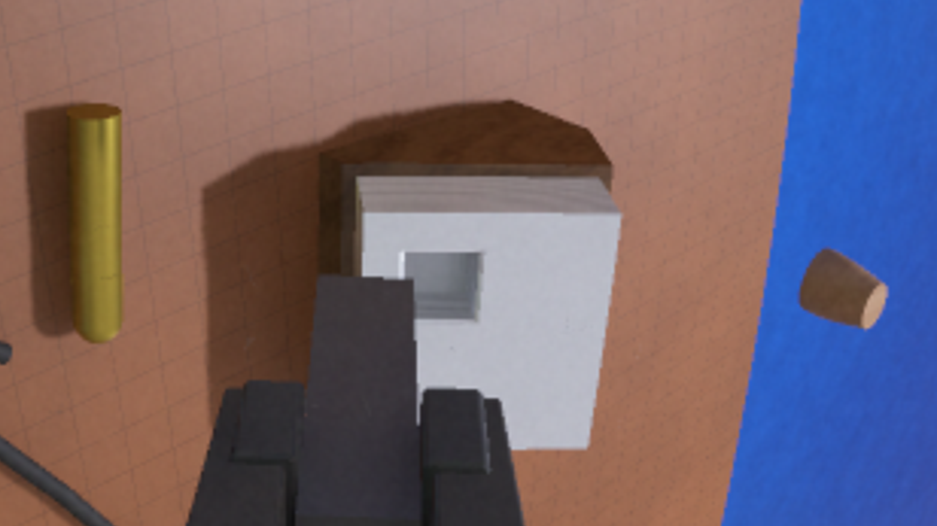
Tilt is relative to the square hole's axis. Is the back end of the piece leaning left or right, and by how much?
Left, 6°

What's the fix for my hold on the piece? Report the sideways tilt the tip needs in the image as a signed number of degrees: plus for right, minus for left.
-6°

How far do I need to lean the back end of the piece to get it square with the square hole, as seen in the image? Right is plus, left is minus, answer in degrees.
6°

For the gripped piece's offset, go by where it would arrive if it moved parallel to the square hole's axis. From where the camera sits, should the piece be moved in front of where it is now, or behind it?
behind

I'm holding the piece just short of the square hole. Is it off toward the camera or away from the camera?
It's off toward the camera.

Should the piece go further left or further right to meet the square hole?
right
